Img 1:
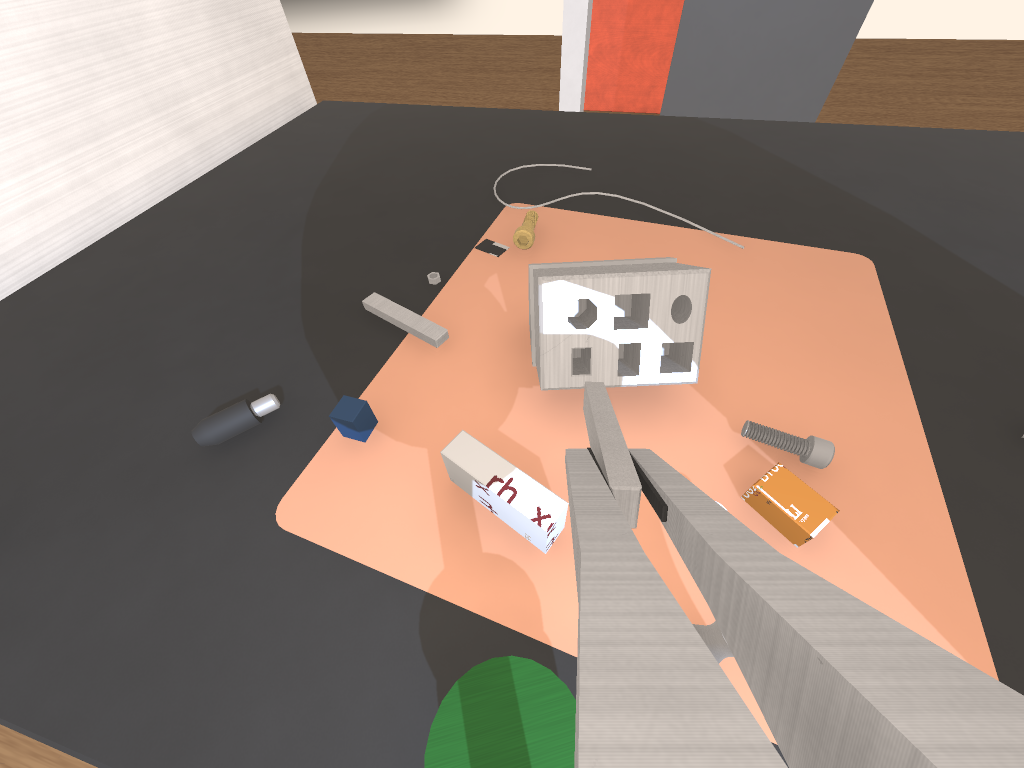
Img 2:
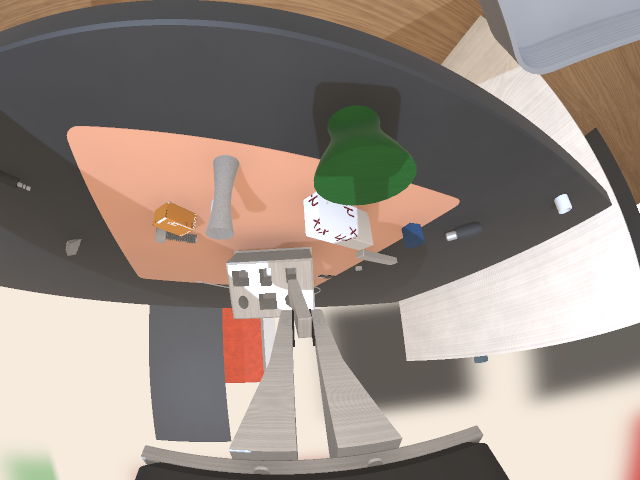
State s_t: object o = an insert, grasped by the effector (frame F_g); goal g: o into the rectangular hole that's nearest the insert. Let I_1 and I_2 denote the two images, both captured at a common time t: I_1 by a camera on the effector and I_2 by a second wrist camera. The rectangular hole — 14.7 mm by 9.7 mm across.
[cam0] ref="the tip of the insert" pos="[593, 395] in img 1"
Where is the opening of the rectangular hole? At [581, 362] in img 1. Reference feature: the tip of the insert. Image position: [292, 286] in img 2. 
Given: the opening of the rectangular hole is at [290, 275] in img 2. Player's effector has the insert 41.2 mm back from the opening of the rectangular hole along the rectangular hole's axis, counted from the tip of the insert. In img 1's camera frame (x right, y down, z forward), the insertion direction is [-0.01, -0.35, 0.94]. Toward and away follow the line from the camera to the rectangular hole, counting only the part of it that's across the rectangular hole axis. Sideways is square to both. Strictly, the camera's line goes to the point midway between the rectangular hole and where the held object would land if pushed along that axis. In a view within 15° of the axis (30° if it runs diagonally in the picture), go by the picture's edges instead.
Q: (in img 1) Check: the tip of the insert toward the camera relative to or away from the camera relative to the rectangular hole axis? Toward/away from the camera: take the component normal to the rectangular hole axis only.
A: away

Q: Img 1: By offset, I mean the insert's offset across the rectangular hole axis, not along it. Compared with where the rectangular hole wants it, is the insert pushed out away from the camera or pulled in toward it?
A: Pushed out

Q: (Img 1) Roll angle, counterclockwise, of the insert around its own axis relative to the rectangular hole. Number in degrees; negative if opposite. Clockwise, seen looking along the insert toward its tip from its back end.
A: -3

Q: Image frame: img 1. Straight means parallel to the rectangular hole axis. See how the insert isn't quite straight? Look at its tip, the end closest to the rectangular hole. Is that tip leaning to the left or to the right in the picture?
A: Right

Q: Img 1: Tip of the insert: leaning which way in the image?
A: Right
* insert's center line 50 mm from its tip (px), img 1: [608, 453]
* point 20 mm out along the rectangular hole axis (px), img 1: [588, 374]
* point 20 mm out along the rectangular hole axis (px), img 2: [290, 281]
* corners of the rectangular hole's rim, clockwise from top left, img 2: [285, 268], [295, 268], [296, 282], [286, 283]
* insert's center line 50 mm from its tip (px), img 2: [299, 310]
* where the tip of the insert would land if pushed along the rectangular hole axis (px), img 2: [292, 273]
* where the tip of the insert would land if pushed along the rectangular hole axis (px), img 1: [578, 366]
